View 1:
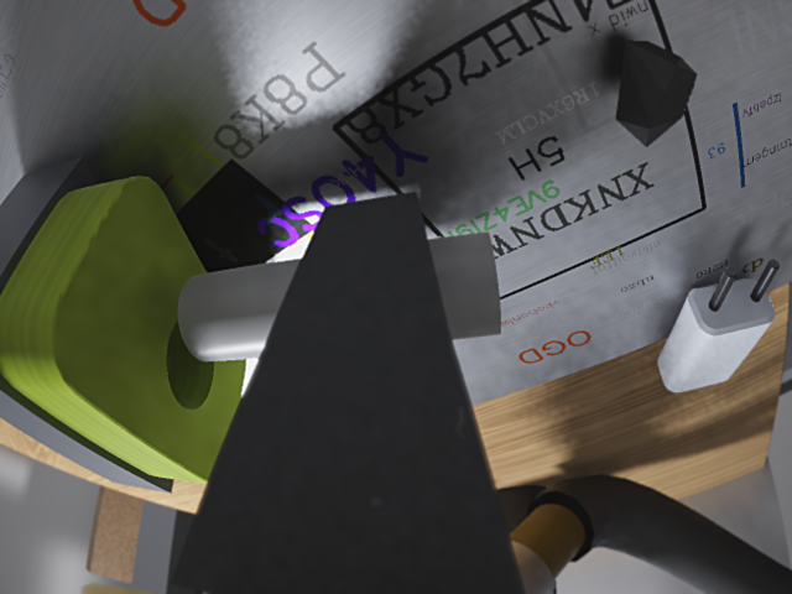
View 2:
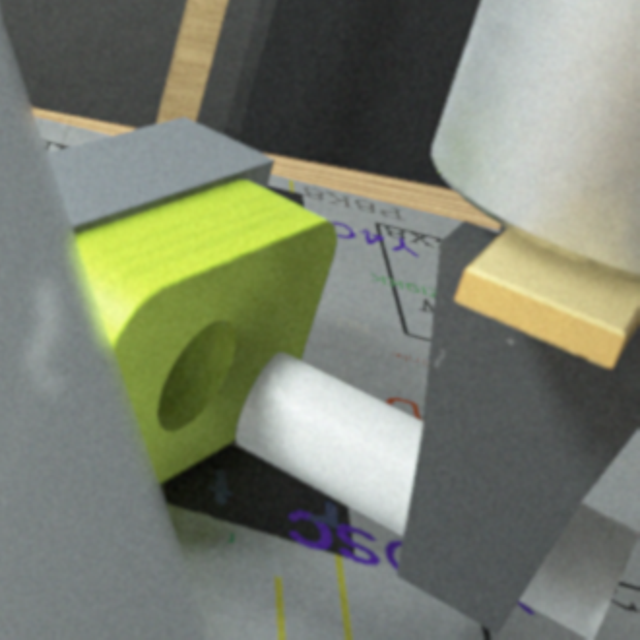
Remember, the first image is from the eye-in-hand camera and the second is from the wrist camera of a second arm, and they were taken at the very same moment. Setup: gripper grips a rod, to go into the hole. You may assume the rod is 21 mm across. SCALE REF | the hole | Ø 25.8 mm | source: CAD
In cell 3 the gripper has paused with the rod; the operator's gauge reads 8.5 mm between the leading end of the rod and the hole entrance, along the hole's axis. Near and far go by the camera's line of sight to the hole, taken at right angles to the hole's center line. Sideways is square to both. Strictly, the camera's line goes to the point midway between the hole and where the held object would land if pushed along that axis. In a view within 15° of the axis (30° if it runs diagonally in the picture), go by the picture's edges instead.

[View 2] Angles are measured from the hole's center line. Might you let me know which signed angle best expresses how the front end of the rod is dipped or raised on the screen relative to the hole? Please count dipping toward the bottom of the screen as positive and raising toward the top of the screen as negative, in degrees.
+4°

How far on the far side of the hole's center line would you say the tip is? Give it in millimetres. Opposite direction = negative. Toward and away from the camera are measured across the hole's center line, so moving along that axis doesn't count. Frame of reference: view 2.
13.5

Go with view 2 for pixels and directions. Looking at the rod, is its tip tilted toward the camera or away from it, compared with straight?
toward

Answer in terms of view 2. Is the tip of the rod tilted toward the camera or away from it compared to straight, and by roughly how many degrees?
Toward the camera, 6°
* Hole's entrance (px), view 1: x=192, y=361
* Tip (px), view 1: x=204, y=318
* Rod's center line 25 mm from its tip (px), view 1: x=297, y=306
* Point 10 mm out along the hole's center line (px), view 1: x=225, y=362
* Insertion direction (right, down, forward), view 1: [-1.00, 0.04, 0.05]
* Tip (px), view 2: x=261, y=398
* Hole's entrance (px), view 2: x=197, y=375
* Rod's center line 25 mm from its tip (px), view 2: x=380, y=461
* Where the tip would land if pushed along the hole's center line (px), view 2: x=227, y=377
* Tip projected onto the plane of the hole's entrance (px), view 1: x=175, y=318

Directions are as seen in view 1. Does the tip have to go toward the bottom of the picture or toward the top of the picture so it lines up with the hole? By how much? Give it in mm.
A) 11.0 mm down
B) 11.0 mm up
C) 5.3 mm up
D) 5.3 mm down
A

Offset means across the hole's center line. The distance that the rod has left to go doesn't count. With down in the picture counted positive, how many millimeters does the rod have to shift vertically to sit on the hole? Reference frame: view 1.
11.0 mm

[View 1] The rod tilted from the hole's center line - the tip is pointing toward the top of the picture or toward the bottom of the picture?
Down

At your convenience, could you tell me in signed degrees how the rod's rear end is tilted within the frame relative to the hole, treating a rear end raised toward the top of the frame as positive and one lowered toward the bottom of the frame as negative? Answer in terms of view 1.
+4°
